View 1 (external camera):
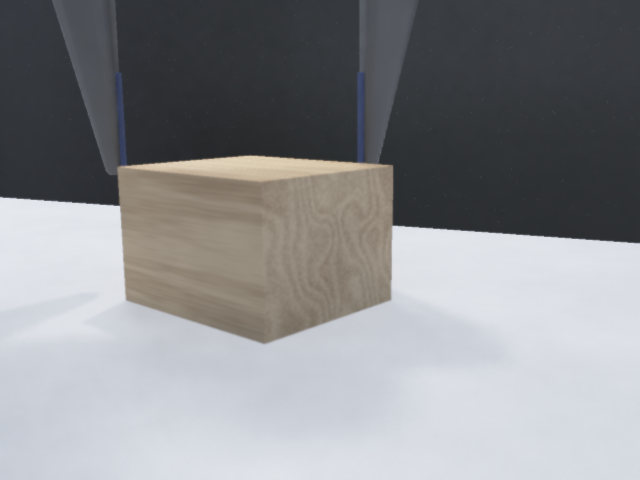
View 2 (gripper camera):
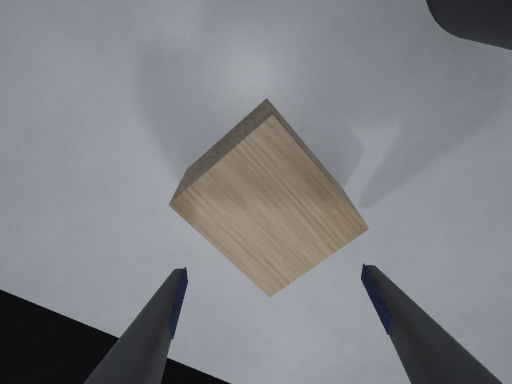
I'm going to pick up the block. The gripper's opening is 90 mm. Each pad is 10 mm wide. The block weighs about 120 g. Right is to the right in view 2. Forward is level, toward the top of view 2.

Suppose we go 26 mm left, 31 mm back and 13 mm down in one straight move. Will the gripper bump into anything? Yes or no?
No
